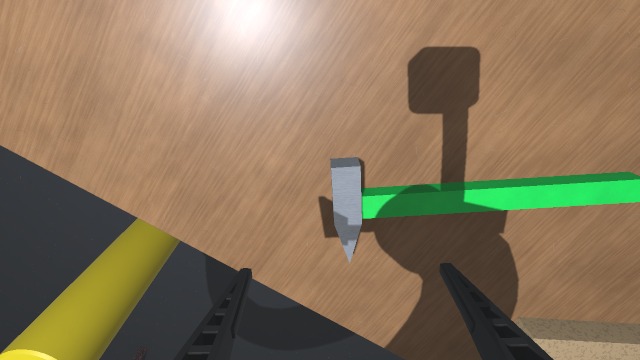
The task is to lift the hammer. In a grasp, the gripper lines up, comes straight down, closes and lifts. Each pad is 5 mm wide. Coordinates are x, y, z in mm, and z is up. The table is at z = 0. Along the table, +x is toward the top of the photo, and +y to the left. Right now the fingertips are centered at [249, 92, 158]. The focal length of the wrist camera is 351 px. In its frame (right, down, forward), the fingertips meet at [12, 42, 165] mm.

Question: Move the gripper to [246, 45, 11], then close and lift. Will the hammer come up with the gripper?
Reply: No.
